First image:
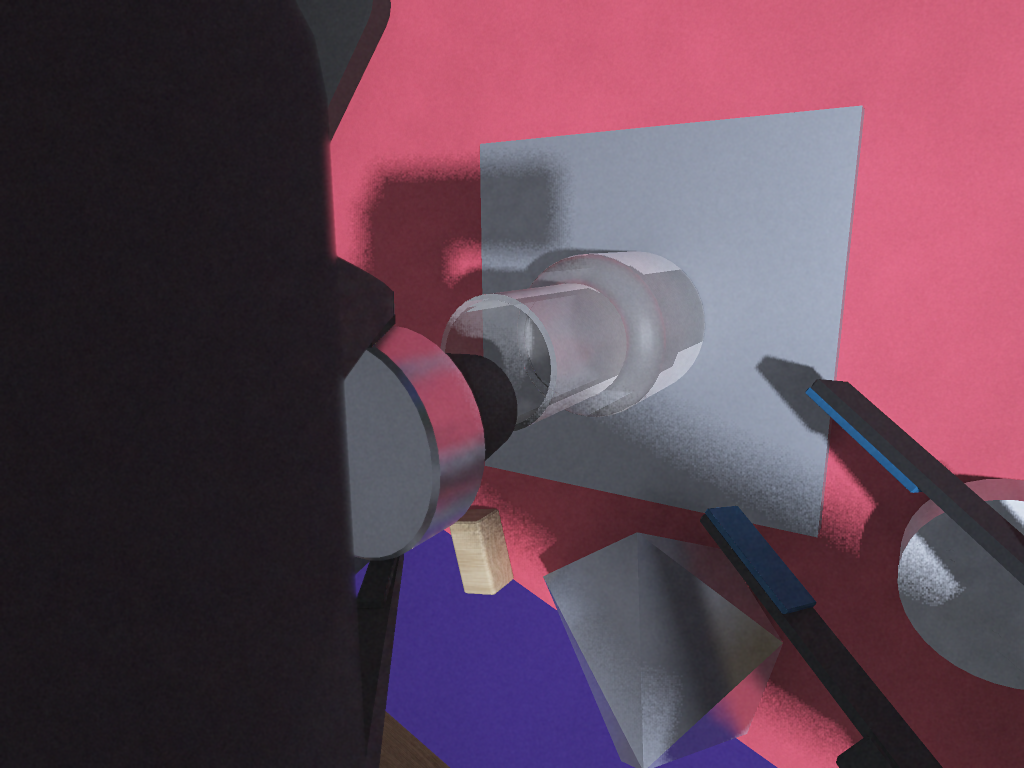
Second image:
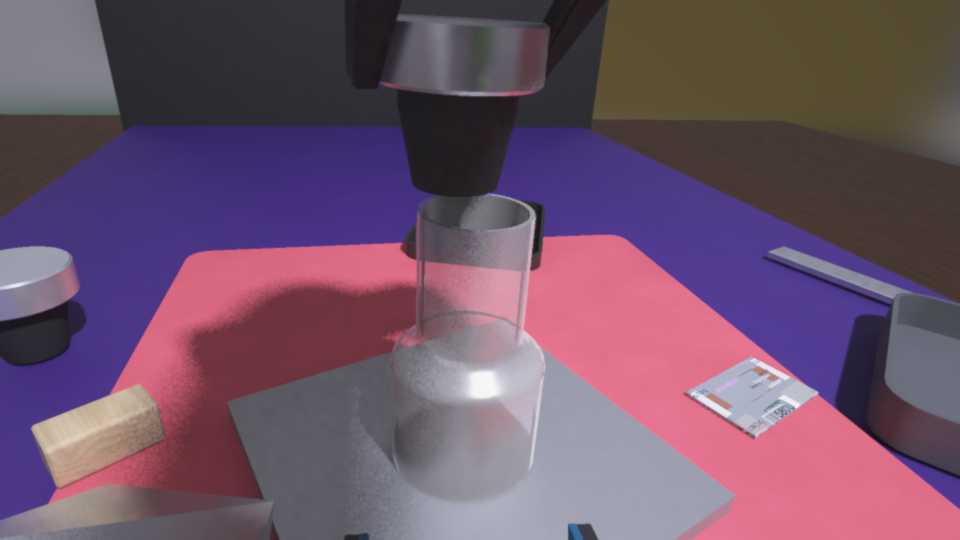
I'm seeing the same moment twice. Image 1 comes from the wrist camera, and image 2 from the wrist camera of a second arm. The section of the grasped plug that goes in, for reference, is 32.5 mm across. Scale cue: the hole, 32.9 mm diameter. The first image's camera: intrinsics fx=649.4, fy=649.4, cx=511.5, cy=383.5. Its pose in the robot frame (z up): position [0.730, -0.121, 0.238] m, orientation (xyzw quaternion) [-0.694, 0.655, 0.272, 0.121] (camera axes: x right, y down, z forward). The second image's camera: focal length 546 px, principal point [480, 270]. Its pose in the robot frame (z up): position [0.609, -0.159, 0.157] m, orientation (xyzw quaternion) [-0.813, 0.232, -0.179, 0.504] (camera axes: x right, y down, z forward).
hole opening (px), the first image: [495, 364]
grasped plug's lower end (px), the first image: [475, 403]
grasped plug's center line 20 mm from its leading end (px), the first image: [423, 422]
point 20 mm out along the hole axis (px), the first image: [447, 378]
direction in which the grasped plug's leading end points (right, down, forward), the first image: [0.54, -0.19, 0.82]
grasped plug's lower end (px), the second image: [454, 183]
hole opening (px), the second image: [476, 210]
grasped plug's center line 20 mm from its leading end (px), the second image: [457, 112]
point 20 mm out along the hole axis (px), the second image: [480, 144]
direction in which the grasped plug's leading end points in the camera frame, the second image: [-0.06, 0.90, 0.43]
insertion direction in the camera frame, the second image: [-0.06, 0.90, 0.43]
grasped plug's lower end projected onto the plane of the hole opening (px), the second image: [453, 214]
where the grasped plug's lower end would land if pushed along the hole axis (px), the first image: [496, 395]

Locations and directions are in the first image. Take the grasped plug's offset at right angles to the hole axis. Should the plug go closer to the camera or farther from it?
Closer

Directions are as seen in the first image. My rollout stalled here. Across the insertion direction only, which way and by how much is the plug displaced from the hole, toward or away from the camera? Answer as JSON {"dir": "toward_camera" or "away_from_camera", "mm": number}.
{"dir": "away_from_camera", "mm": 2.7}

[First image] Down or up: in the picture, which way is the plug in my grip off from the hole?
down

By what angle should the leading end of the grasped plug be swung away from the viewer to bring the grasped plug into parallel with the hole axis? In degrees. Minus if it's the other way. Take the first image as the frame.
0
